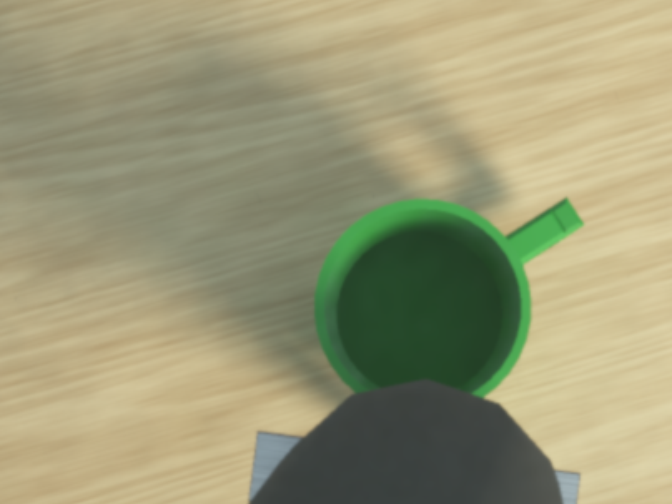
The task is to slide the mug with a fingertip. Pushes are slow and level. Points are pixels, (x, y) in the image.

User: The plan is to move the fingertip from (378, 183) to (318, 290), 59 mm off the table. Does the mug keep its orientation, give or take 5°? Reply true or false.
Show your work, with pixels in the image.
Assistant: In the image, it goes mostly down.
The center of mass is at (434, 303).
The push's line passes left of the center of mass.
Pushing down, left of the center of mass, turns it counterclockwise.
Answer: false
